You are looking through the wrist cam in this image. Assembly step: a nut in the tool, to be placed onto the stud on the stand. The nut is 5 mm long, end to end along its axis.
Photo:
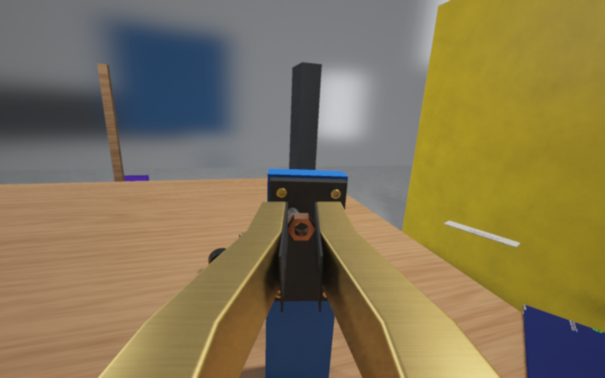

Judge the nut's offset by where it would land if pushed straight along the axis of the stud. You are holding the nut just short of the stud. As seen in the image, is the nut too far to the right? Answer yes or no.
Yes
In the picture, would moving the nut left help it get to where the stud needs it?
Yes
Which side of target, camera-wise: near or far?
Near.
